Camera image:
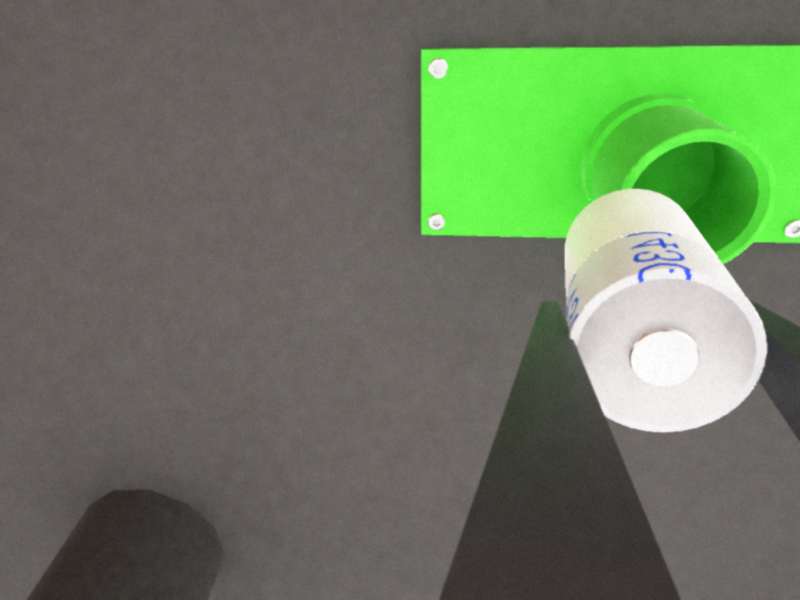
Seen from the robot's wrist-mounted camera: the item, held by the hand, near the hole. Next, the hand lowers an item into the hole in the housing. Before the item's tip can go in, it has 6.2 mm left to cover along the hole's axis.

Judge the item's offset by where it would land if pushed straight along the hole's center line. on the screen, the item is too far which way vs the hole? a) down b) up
a

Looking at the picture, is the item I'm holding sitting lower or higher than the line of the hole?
lower

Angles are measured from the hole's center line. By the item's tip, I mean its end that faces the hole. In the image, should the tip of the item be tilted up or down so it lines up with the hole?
up
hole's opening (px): (694, 206)
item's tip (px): (627, 249)
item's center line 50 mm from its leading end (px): (654, 329)
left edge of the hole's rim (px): (629, 204)
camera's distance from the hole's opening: 18.0 cm
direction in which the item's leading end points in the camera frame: [0.24, -0.39, 0.89]
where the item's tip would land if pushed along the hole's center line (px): (622, 240)
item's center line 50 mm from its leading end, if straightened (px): (687, 347)
